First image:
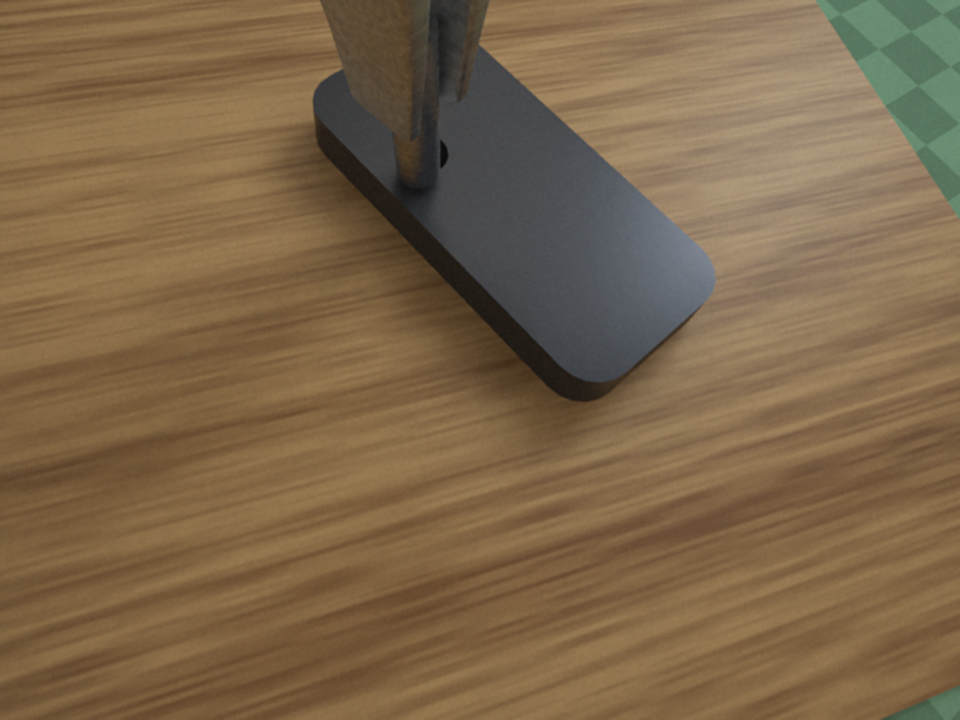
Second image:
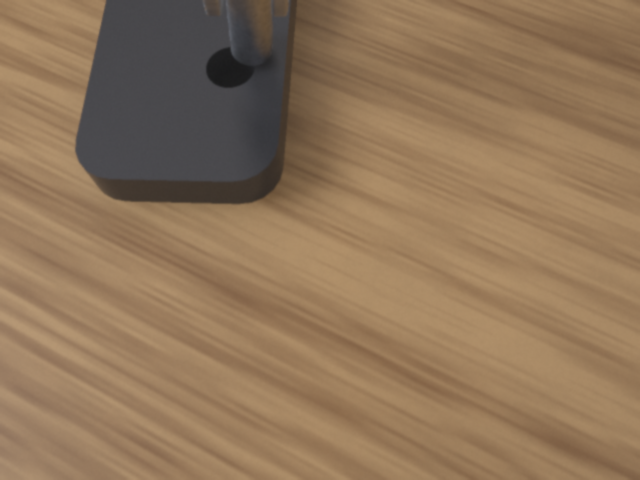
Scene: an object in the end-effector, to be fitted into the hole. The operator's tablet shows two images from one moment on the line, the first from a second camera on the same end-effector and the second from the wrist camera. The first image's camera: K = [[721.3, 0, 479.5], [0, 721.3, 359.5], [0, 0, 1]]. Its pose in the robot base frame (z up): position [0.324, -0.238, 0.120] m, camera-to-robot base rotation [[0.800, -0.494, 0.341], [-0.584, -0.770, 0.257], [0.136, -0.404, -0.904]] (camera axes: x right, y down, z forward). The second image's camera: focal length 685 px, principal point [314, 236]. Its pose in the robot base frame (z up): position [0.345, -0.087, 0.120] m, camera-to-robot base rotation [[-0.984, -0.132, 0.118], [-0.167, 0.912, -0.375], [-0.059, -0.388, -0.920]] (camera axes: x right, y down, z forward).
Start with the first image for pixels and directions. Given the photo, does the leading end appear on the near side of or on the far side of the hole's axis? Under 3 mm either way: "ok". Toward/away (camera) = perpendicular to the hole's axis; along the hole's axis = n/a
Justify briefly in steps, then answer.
The first image: leading end at [418, 169], hole at [422, 152]
The second image: leading end at [252, 48], hole at [230, 67]
Let g be the gap along the axis, d the offset away from the first image's camera, and s the offset to the right in the first image
s ≈ -0.6 mm
In the first image it looks -3.1 mm out along the axis: 0.64 g + 0.77 d = -3.1
In the second image it looks 2.5 mm out along the axis: 0.62 g - 0.35 d + 0.7 s = 2.5
Solving: g = 1.7 mm, d = -5.4 mm
Answer: Near side

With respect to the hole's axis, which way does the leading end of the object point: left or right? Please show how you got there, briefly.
Leading end at [418, 169]
10 mm back along its center line: [416, 134]
If it were straight, that would be at [421, 132]
The difference has a component of 5.3 px left
At about 5.8 px/mm, that's 5.3 / 5.8 = 0.9 mm
Its tail end leans asin(0.9 / 10) = 5° that way, so its leading end points right
Answer: Right

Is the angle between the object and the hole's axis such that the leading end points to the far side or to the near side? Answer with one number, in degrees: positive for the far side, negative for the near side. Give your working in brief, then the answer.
Leading end at [418, 169]
10 mm back along its center line: [416, 134]
If it were straight, that would be at [421, 132]
The difference has a component of 2.5 px to the near side
At about 4.52 px/mm, that's 2.5 / 4.52 = 0.6 mm
Its tail end leans asin(0.6 / 10) = 3° that way, so its leading end points to the far side
Answer: 3
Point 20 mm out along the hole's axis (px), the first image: [430, 72]
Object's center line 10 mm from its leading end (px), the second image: [249, 14]
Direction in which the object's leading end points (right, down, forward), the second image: [-0.04, 0.36, 0.93]
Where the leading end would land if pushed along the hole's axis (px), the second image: [253, 53]
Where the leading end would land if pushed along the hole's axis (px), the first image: [417, 175]

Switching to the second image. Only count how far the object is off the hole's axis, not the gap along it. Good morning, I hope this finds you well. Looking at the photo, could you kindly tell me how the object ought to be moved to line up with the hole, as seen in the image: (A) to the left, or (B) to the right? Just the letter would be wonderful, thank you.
A

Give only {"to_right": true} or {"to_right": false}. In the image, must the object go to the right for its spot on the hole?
{"to_right": false}
